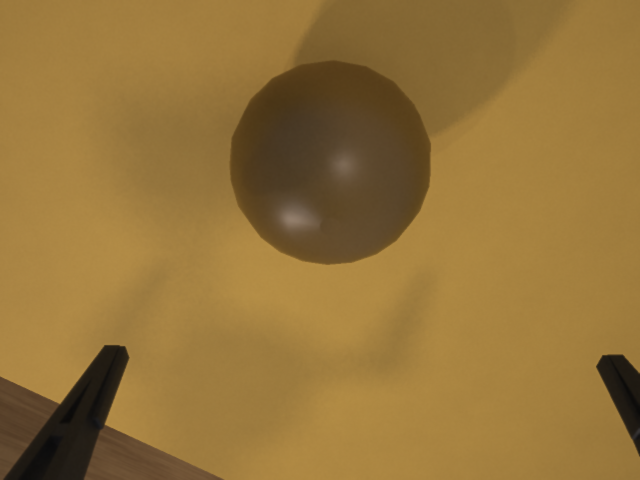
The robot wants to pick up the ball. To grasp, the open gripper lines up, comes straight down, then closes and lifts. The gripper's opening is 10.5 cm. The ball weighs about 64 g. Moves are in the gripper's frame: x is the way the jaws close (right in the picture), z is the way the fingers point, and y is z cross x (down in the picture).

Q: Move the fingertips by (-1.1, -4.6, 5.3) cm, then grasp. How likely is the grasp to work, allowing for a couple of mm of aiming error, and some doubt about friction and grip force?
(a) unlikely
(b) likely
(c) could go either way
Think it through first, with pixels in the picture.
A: Open fingertips: (107, 57) and (533, 65)
Their height above the table: 3.5 cm
Way in: clear.
Between the pads: nothing. They close 0.3 cm to the side of it.
Answer: a

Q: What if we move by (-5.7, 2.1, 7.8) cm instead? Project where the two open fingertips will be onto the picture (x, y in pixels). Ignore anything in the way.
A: (51, 215) and (336, 220)

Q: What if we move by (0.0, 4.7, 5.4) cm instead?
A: (202, 313) and (490, 319)

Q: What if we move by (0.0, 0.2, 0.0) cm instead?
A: (129, 356) and (595, 365)

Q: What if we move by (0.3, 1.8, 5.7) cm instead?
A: (200, 246) and (516, 252)

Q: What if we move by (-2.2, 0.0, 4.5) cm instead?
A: (97, 226) and (458, 233)
